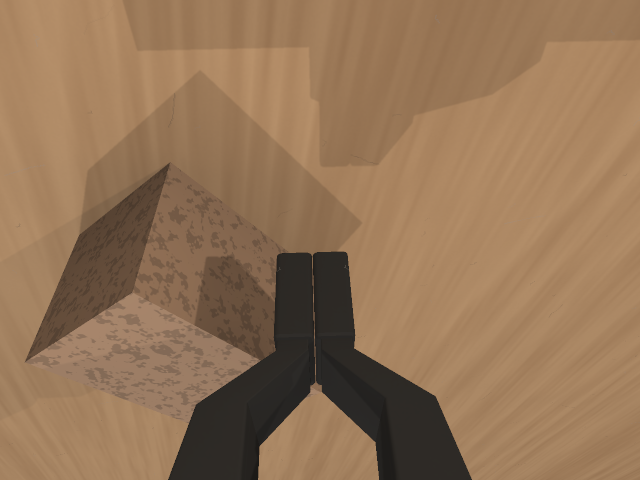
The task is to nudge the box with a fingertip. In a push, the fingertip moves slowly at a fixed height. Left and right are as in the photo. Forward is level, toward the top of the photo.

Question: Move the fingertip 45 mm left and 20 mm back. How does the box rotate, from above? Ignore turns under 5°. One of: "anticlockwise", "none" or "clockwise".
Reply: anticlockwise

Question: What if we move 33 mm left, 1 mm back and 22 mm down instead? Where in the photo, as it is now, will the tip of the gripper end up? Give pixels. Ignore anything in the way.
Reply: [196, 226]

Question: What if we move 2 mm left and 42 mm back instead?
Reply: [307, 361]

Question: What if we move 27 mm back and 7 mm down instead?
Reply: [311, 316]

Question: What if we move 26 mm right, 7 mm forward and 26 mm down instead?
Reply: [401, 190]
